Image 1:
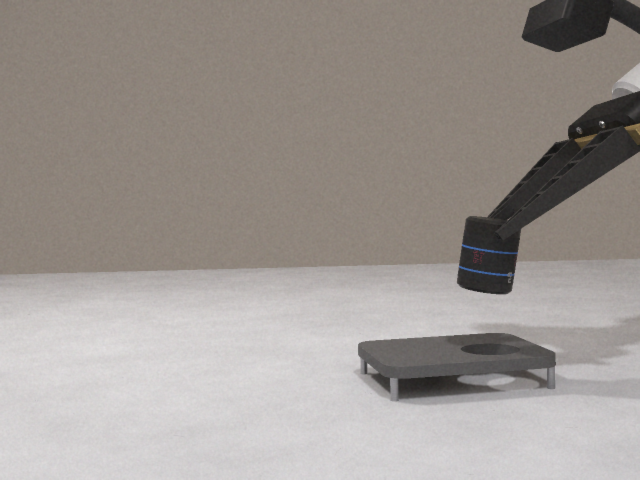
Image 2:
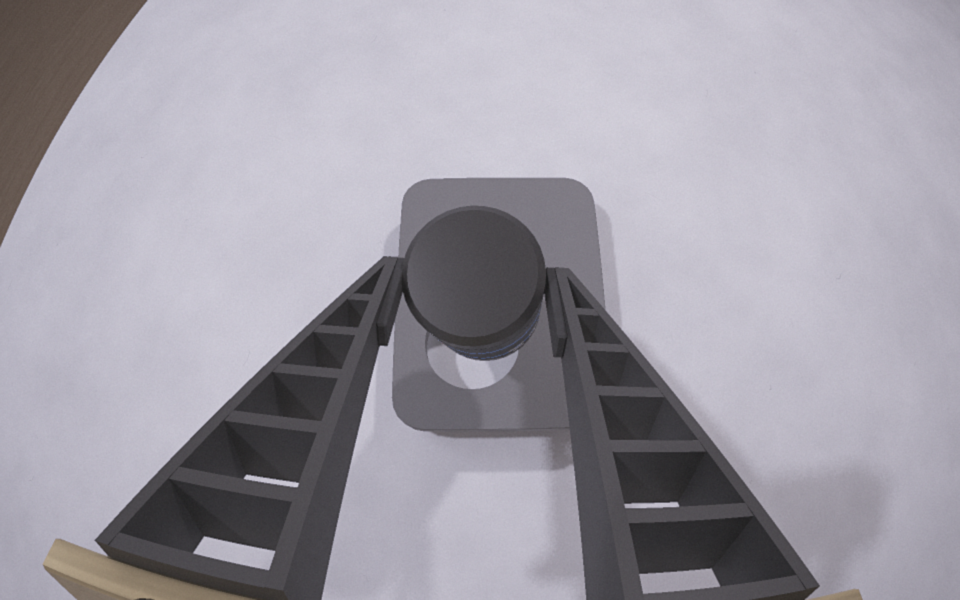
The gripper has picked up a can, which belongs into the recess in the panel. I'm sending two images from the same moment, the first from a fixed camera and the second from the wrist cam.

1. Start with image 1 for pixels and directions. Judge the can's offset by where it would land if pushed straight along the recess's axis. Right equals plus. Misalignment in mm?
-3.6 mm
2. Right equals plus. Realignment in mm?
3.6 mm
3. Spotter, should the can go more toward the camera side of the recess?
Yes
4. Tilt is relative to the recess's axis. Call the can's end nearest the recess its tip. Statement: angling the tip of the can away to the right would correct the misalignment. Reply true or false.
true
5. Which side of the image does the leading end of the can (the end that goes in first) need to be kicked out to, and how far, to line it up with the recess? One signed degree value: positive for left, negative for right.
-9.0°
